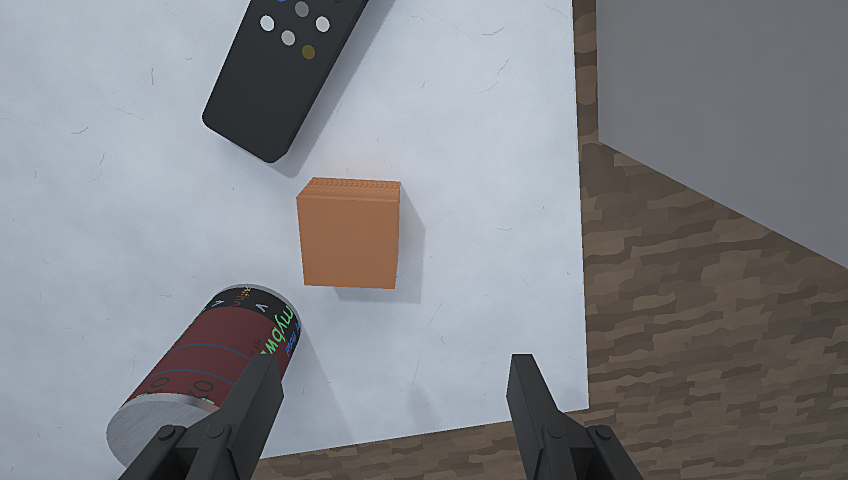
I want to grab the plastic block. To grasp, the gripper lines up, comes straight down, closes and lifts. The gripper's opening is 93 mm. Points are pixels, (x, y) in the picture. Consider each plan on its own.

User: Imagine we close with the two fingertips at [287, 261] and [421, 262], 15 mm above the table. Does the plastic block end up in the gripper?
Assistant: Yes.

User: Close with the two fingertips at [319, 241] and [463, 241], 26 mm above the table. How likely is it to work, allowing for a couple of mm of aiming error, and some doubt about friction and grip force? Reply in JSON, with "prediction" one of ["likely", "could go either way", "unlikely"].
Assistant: {"prediction": "unlikely"}

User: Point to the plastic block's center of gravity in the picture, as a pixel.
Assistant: [353, 232]

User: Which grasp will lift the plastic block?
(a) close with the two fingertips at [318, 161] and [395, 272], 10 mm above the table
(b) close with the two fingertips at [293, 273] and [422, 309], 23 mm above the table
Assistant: (a)

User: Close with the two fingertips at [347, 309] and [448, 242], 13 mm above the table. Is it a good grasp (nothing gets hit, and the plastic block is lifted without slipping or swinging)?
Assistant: No

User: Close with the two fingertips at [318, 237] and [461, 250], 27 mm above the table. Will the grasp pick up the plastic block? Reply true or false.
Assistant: false

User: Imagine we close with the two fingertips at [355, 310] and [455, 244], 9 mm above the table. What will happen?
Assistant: A finger catches its edge, and pushes it aside.

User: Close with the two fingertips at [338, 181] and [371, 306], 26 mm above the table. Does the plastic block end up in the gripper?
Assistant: Yes

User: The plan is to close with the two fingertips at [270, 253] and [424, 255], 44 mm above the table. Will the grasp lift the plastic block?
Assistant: No.
